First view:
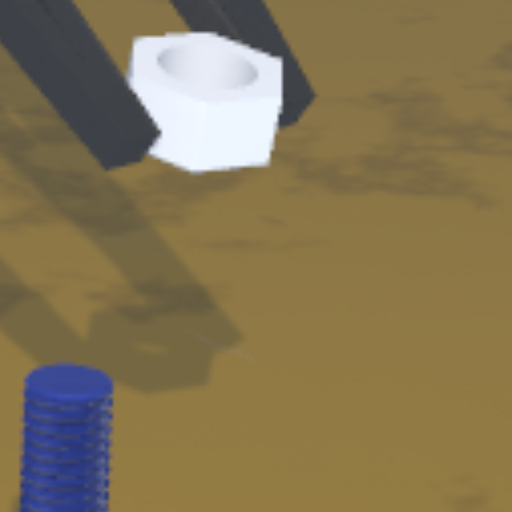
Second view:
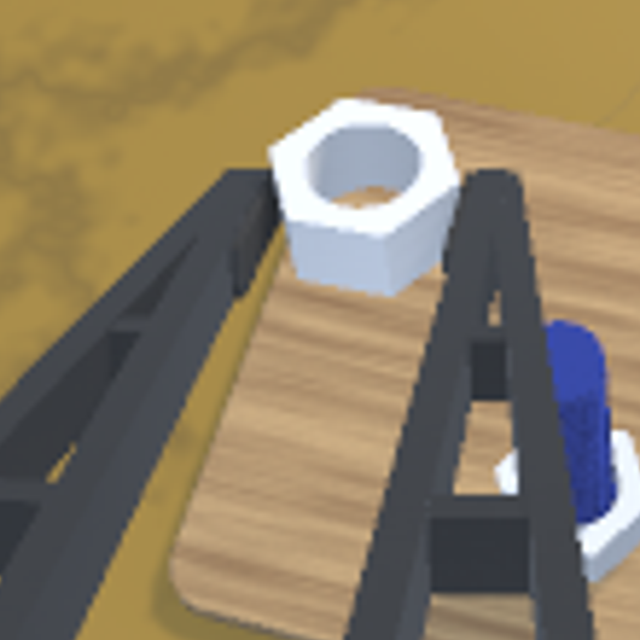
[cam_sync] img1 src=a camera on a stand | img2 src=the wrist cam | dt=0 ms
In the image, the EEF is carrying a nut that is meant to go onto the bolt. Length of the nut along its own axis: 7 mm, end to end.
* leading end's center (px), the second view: (372, 228)
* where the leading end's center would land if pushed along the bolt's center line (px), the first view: (181, 349)
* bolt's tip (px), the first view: (68, 379)
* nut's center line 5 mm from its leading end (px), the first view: (203, 85)
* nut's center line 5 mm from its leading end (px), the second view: (365, 182)
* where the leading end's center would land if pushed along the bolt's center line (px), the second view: (401, 354)

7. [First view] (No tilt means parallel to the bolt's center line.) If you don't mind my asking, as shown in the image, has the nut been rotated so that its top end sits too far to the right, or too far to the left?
Its top end sits 7.5° too far to the right.

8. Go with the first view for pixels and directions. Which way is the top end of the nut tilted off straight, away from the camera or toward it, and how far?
Toward the camera, 8.7 degrees

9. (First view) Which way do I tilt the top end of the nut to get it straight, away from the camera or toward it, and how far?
Away from the camera, 8.7 degrees

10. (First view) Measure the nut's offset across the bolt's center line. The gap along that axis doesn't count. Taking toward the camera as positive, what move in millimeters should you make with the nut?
8.6 mm

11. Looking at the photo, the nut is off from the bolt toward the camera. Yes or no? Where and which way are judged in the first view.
No
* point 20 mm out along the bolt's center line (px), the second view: (544, 235)
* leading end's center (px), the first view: (193, 136)
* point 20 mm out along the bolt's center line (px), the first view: (77, 163)
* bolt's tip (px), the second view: (558, 360)
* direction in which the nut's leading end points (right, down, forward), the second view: [-0.01, 0.77, 0.64]

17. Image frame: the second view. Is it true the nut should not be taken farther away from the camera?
Yes
